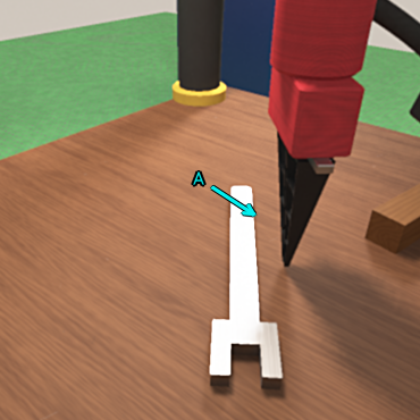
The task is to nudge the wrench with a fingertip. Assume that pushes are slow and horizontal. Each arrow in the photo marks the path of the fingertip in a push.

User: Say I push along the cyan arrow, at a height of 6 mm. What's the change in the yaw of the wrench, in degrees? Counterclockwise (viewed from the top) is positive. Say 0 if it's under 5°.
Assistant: -10
